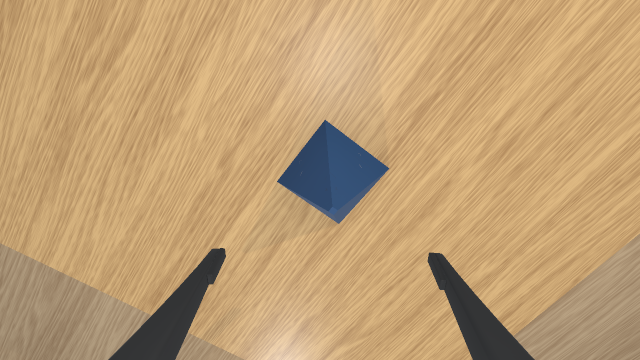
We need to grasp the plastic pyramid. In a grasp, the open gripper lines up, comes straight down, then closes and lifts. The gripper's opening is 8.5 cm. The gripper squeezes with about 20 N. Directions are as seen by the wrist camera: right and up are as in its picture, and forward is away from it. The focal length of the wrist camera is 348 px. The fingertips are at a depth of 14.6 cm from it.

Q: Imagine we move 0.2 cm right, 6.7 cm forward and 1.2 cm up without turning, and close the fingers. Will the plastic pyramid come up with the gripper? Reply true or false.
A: false

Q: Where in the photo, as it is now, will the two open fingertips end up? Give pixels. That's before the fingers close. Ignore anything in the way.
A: [258, 210] and [396, 212]

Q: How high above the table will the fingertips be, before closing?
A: 2.3 cm

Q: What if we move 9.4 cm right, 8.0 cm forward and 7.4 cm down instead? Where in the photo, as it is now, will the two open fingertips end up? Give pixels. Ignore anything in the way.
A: [402, 339] and [534, 342]

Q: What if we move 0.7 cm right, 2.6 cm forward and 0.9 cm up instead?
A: [254, 223] and [425, 226]

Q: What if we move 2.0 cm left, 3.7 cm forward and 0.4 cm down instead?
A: [206, 244] and [367, 248]

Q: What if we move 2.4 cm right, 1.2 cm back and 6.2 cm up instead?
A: [278, 99] and [500, 101]
